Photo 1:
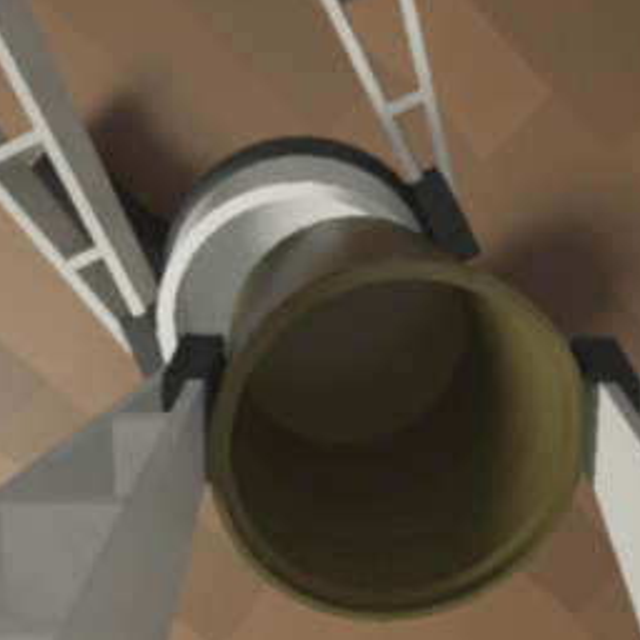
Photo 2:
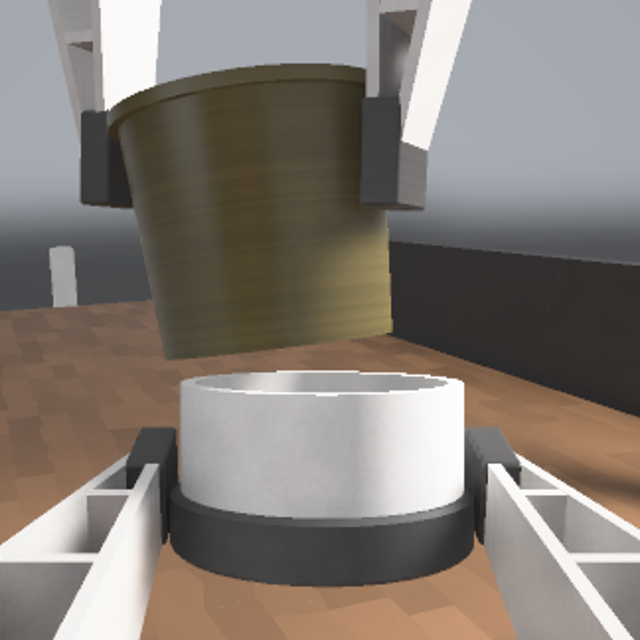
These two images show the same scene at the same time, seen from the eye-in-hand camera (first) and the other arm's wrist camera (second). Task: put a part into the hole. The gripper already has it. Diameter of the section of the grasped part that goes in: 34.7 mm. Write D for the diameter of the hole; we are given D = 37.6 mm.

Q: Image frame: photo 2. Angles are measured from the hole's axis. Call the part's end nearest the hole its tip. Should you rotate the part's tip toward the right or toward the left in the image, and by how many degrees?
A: Toward the left, 7°
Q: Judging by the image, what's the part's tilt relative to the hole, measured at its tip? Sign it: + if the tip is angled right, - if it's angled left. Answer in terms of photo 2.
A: 7°
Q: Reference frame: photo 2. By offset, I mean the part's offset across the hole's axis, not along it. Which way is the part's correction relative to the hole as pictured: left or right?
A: Right
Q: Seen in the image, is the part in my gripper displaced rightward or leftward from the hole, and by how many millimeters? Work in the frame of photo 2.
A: Leftward, 6.4 mm
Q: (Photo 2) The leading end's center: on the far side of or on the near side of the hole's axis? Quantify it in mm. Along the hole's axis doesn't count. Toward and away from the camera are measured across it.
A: far side, 2.9 mm
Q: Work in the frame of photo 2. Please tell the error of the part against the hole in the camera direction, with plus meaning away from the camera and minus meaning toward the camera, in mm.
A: +2.9 mm
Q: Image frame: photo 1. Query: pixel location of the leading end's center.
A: [351, 333]
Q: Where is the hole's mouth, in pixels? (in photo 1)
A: [301, 320]
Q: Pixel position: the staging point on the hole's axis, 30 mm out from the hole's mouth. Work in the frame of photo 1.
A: [301, 416]
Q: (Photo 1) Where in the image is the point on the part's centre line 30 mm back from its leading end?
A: [391, 423]
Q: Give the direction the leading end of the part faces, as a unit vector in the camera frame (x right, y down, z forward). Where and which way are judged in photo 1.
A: [-0.16, -0.21, 0.96]
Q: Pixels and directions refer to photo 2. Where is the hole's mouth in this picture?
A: [321, 381]
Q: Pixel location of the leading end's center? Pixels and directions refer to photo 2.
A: [278, 345]
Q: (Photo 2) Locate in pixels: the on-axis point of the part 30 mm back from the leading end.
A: [254, 149]
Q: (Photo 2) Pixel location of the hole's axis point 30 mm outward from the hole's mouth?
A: [321, 179]
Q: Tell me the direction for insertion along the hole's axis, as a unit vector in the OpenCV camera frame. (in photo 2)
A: [0.00, 1.00, 0.02]
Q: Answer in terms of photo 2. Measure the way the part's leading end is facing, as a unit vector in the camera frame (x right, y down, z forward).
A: [0.12, 0.99, 0.01]
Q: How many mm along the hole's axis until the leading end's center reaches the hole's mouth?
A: 5.3 mm
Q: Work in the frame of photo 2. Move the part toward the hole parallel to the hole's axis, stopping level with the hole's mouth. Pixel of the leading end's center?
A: [278, 379]
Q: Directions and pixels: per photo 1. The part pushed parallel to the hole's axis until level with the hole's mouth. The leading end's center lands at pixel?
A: [349, 319]
